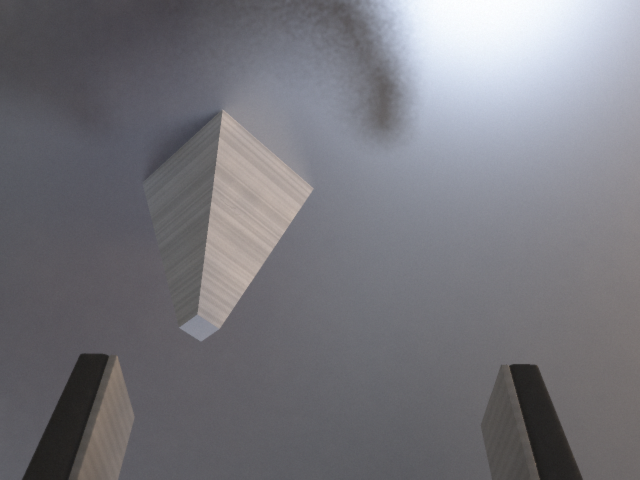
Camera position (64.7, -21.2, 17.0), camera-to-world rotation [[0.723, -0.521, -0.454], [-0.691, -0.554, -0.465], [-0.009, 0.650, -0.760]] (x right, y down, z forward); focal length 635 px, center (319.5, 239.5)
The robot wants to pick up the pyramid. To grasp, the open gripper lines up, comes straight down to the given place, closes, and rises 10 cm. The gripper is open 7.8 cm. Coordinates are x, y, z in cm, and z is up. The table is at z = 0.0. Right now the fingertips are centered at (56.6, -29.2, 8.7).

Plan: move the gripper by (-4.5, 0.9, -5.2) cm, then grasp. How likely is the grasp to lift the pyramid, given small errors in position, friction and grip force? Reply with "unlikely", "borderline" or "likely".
unlikely
